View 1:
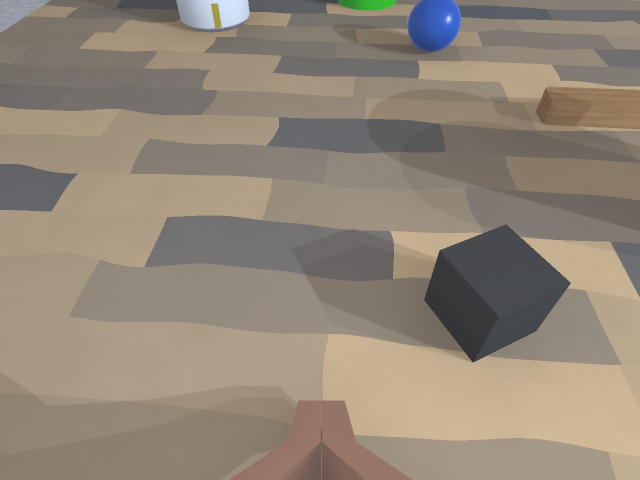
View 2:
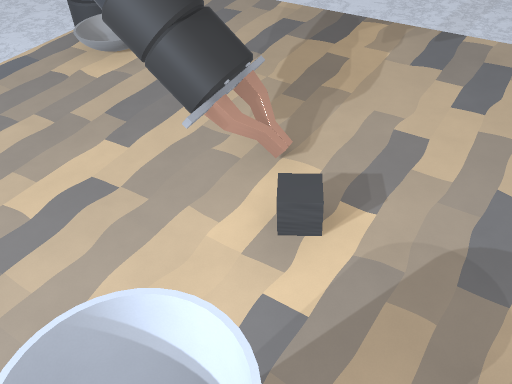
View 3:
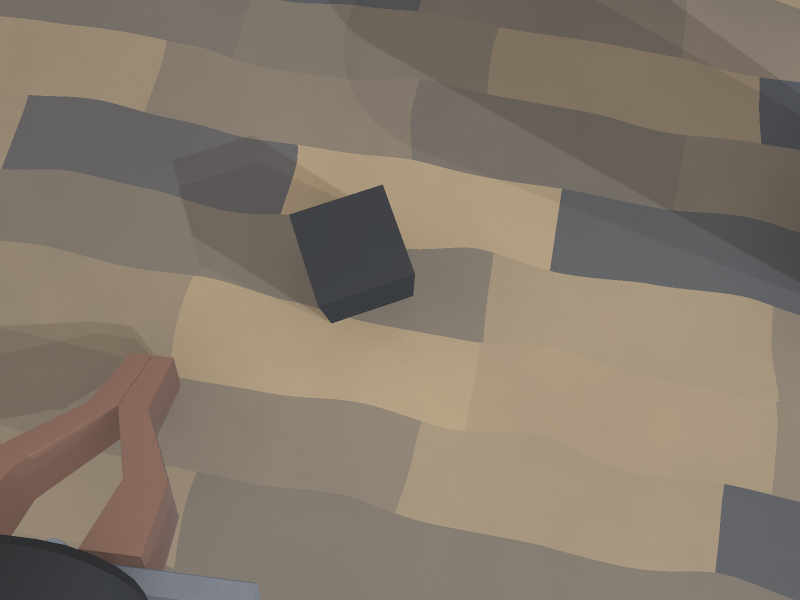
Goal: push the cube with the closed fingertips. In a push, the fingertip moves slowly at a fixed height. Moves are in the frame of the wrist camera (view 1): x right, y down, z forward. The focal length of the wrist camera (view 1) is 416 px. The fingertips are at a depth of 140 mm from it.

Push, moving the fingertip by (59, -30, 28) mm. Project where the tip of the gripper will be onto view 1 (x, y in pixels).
(468, 314)

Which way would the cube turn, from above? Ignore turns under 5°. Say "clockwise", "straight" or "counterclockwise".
straight

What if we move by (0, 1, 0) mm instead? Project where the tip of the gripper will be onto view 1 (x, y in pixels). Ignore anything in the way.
(321, 422)

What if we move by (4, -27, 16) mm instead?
(333, 329)

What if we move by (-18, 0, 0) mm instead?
(268, 420)
